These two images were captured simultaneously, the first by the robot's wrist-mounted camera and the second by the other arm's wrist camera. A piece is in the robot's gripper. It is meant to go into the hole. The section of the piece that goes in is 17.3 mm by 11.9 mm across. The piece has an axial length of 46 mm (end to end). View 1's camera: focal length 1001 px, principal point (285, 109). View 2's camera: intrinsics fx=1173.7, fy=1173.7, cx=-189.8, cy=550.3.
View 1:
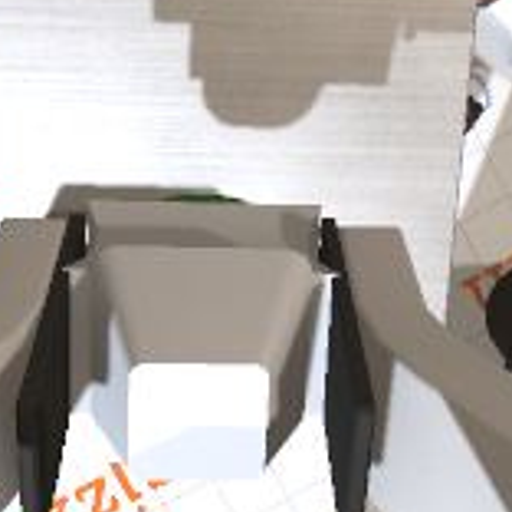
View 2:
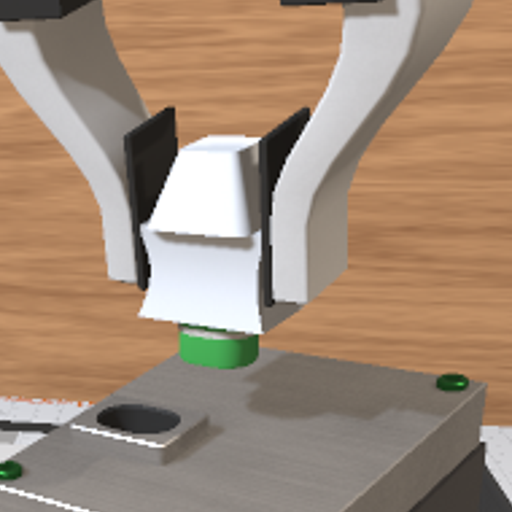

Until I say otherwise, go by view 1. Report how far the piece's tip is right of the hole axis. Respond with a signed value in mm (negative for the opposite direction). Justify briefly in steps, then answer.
Tip at (203, 234), hole at (123, 285)
Gap along the axis ≈ 11.8 mm
Pushed straight in, it lands at (204, 203)
Its miss has a component of 70.7 px right
Scale that way ≈ 6.73 px/mm
Offset = 70.7 / 6.73 = 10.5 mm
Answer: 10.5
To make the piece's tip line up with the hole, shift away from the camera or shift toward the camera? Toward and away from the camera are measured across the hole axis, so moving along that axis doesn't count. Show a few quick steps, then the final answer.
View 1: tip at (203, 234), hole at (123, 285)
View 2: tip at (218, 357), hole at (138, 418)
Let g be the gap along the axis, d the offset away from view 1's camera, and s the offset to the right in view 1
s ≈ 10.5 mm
In view 1 it looks -8.6 mm out along the axis: 0.43 g + 0.9 d - 0.07 s = -8.6
In view 2 it looks 12.6 mm out along the axis: 0.91 g - 0.32 d - 0.26 s = 12.6
Solving: g = 11.8 mm, d = -14.4 mm
Answer: away
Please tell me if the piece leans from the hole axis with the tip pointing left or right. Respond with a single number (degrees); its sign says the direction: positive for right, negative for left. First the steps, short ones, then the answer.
Tip at (203, 234)
30 mm back along its center line: (200, 341)
If it were straight, that would be at (200, 341)
The difference has a component of 0.0 px right
At about 9.27 px/mm, that's 0.0 / 9.27 = 0.0 mm
Its tail end leans asin(0.0 / 30) = 0° that way
Answer: 0
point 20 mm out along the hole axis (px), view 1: (109, 350)
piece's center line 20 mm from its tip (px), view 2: (219, 268)
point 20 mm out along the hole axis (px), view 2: (136, 334)
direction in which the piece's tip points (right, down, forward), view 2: [0.15, 0.86, 0.49]
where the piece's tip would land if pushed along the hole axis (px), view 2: (217, 406)
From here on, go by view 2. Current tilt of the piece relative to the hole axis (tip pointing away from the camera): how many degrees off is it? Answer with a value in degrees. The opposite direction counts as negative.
0
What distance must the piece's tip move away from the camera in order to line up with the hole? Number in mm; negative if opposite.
-5.1
